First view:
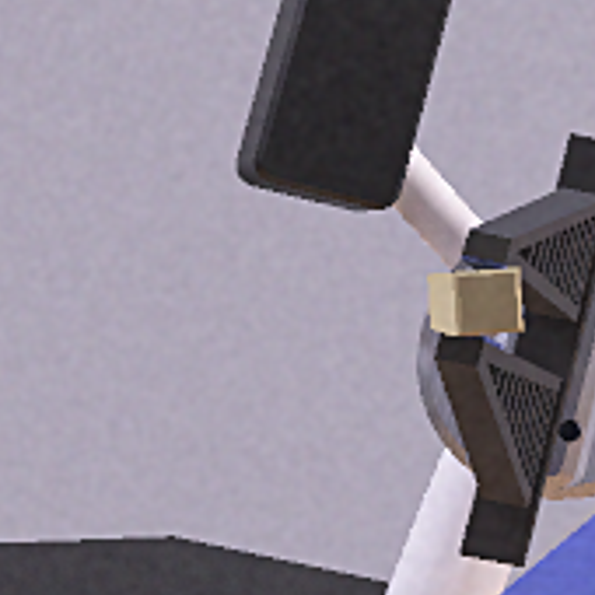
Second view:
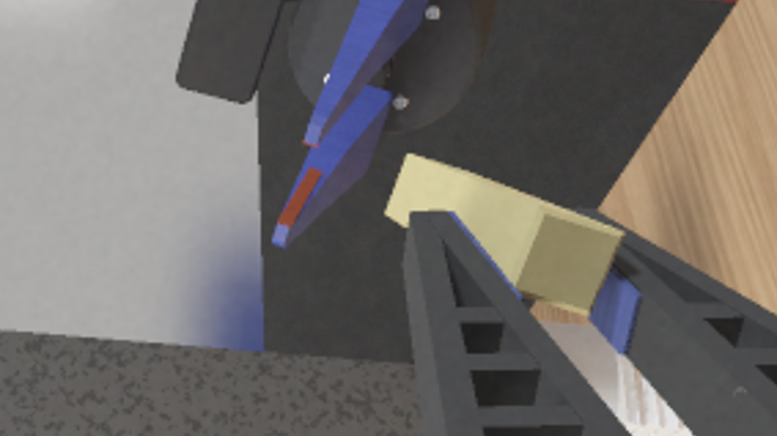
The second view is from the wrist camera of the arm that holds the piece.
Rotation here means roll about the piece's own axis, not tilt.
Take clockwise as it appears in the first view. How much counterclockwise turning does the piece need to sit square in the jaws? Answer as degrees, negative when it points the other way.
-18

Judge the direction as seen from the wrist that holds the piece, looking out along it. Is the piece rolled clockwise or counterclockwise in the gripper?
clockwise

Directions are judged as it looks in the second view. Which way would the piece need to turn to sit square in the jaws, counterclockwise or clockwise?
counterclockwise

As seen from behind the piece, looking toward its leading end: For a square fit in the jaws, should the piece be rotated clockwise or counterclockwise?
counterclockwise

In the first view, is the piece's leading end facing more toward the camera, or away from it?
toward

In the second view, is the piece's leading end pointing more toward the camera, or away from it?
away
